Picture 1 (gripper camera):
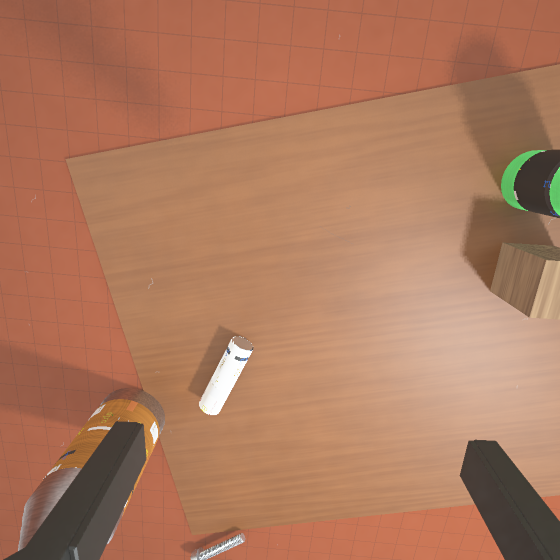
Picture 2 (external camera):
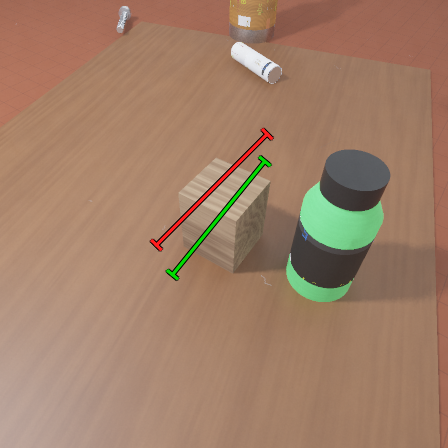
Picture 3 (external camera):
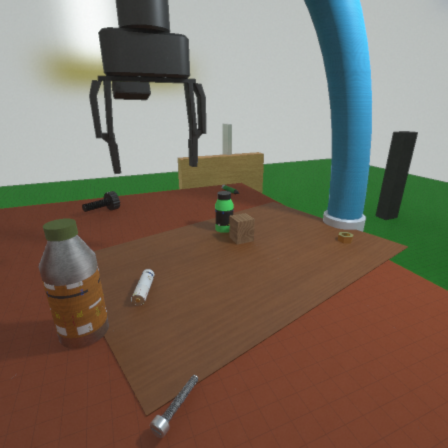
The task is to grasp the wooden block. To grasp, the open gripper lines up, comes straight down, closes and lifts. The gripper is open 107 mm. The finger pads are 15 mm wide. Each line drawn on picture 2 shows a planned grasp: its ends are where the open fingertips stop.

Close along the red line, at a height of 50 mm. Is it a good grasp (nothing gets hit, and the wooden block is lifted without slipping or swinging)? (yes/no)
no
